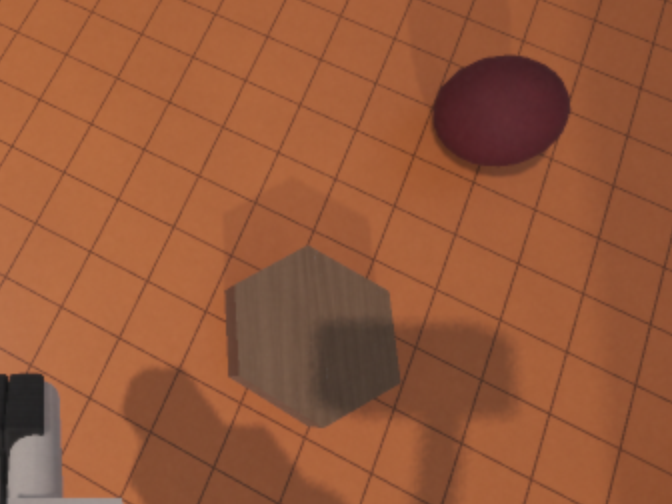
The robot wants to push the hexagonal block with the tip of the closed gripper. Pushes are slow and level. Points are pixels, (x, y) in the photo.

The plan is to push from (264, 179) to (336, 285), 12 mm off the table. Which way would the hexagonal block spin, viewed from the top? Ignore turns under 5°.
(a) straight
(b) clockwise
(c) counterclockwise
b
